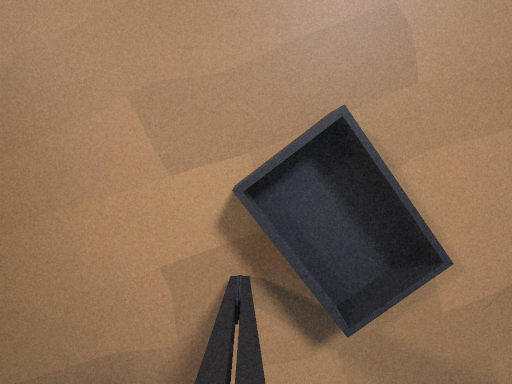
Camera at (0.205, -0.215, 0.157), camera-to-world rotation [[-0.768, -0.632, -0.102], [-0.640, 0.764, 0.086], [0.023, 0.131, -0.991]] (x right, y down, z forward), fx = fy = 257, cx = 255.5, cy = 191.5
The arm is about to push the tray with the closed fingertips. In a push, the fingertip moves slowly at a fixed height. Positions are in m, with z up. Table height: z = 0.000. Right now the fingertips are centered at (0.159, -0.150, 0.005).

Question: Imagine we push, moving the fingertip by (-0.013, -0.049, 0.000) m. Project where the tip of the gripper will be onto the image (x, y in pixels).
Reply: (305, 240)

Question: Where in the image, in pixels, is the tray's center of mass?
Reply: (336, 221)

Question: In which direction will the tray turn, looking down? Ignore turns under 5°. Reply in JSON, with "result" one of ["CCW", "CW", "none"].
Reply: {"result": "none"}

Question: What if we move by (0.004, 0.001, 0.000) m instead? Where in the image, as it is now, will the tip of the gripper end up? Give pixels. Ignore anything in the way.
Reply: (234, 283)
